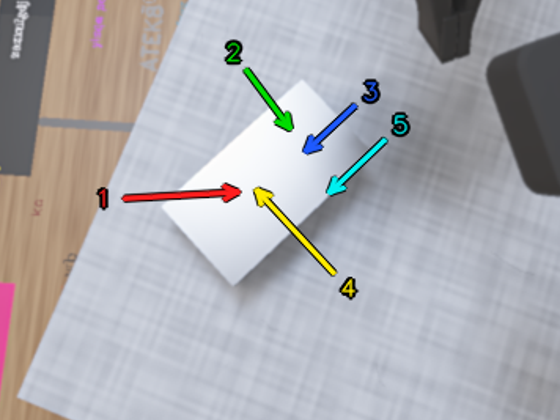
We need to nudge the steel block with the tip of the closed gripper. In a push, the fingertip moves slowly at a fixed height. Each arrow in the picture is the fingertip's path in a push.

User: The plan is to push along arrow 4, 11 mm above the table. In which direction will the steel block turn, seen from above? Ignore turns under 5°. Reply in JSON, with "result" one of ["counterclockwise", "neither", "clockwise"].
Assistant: {"result": "clockwise"}
